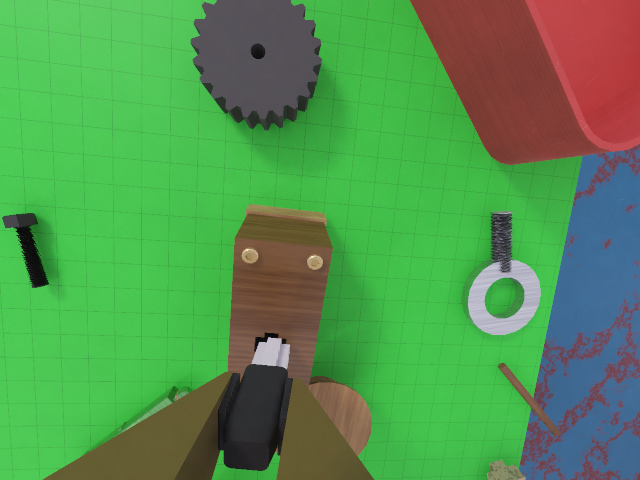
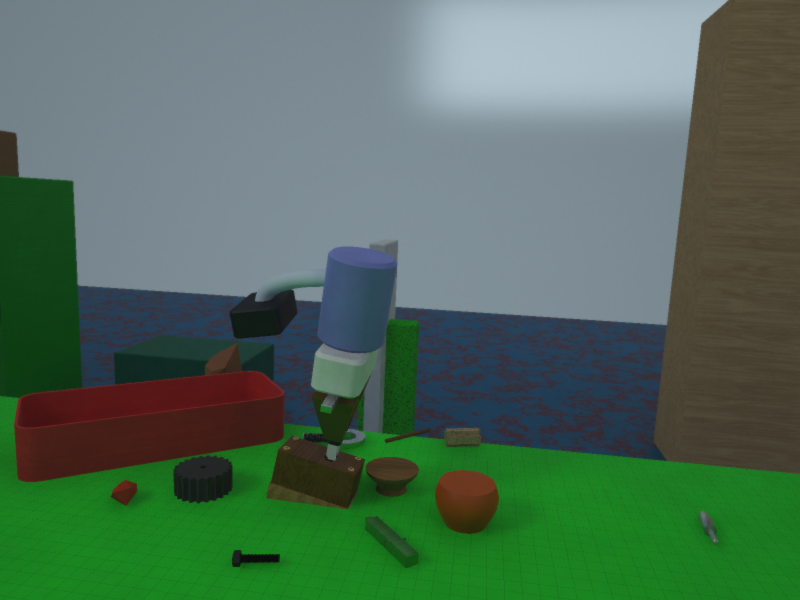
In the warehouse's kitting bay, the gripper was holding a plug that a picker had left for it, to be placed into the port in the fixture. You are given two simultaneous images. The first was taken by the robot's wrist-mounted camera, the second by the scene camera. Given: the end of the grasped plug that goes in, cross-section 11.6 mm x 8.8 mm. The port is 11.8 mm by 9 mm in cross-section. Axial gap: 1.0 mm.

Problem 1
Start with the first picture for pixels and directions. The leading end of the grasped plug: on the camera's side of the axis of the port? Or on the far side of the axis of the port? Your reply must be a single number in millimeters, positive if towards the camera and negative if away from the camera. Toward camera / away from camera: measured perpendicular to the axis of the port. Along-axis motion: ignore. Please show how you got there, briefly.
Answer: The first picture: leading end at (274, 350), port at (270, 345)
The second picture: leading end at (333, 456), port at (330, 457)
Let g be the gap along the axis, d the offset away from the first picture's camera, and s the offset to the right in the first picture
s ≈ 1.7 mm
In the first picture it looks 1.7 mm out along the axis: 0.64 g + 0.77 d - 0.01 s = 1.7
In the second picture it looks 1.5 mm out along the axis: 0.89 g - 0.08 d + 0.45 s = 1.5
Solving: g = 1.0 mm, d = 1.4 mm
Answer: -1.4
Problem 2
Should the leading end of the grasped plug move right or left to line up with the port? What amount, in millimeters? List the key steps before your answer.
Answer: Leading end at (274, 350), port at (270, 345)
Gap along the axis ≈ 1.0 mm
Pushed straight in, it lands at (274, 348)
Its miss has a component of 4.4 px right
Scale that way ≈ 2.63 px/mm
Offset = 4.4 / 2.63 = 1.7 mm
Answer: left, 1.7 mm
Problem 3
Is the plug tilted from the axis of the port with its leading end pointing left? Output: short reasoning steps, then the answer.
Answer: Leading end at (274, 350)
30 mm back along its center line: (256, 417)
If it were straight, that would be at (268, 422)
The difference has a component of 12.1 px left
At about 3.54 px/mm, that's 12.1 / 3.54 = 3.4 mm
Its back end leans asin(3.4 / 30) = 7° that way, so its leading end points right
Answer: no
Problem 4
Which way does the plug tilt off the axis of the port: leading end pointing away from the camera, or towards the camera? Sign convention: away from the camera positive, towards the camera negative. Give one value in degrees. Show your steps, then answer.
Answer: Leading end at (274, 350)
30 mm back along its center line: (256, 417)
If it were straight, that would be at (268, 422)
The difference has a component of 4.4 px towards the camera
At about 2.56 px/mm, that's 4.4 / 2.56 = 1.7 mm
Its back end leans asin(1.7 / 30) = 3° that way, so its leading end points away from the camera
Answer: 3
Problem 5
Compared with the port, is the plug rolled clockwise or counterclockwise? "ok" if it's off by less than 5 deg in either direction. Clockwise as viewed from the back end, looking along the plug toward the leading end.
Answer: ok
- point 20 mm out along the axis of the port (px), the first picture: (265, 387)
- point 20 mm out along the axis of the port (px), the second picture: (335, 436)
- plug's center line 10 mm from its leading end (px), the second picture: (334, 446)
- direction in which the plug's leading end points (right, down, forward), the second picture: [-0.16, 0.94, 0.29]
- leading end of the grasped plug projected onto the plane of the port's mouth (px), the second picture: (332, 457)
